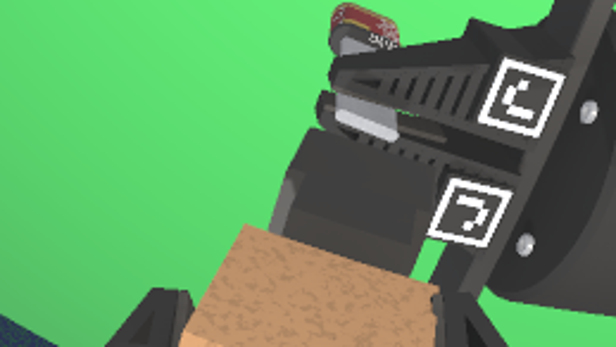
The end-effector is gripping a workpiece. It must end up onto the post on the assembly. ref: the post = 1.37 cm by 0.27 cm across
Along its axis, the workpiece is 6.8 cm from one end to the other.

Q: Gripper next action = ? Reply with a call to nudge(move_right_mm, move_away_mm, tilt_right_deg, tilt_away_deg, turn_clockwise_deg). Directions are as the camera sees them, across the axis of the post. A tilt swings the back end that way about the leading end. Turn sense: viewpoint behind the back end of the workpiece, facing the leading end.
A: nudge(0.8, -2.0, 7, 0, 7)
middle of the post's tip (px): (366, 125)
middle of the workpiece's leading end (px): (363, 178)
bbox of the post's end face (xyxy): [333, 107, 399, 143]
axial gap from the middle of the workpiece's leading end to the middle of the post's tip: 21.6 mm
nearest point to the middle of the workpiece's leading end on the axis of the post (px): (367, 168)
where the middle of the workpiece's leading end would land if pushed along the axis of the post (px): (363, 134)
